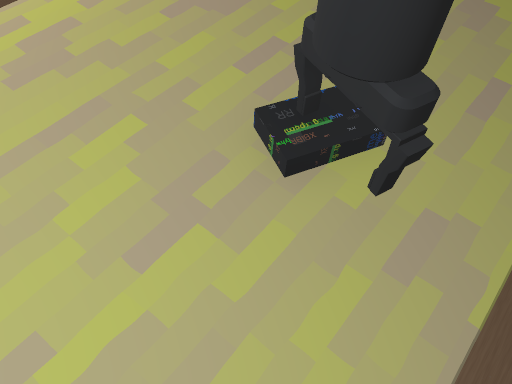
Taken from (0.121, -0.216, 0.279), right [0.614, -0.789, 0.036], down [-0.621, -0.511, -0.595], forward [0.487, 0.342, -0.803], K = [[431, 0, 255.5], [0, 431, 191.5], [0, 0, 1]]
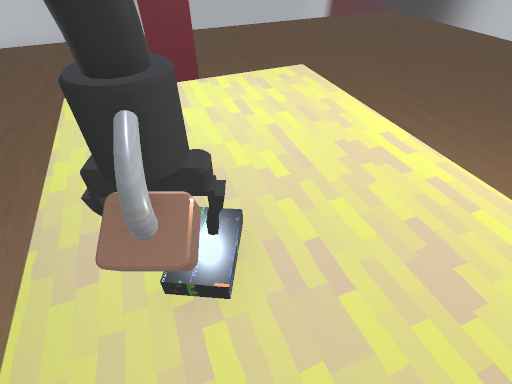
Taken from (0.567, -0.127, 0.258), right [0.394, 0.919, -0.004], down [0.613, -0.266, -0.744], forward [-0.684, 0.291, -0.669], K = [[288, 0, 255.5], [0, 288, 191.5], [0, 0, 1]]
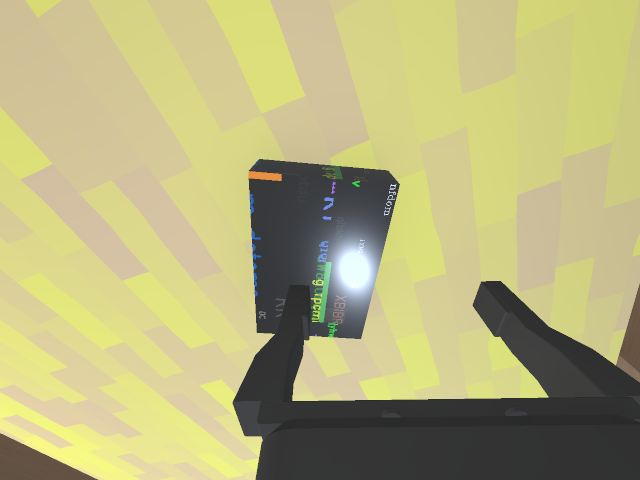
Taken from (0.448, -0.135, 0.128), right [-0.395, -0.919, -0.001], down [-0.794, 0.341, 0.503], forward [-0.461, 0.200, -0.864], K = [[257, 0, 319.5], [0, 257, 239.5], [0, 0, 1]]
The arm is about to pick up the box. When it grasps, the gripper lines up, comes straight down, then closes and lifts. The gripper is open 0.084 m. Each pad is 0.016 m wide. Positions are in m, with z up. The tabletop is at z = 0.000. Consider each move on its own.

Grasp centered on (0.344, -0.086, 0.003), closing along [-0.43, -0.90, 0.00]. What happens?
It's held firmly, and lifts cleanly.

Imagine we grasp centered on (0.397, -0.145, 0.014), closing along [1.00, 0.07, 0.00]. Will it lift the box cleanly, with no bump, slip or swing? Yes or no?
No

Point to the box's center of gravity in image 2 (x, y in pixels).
(207, 247)
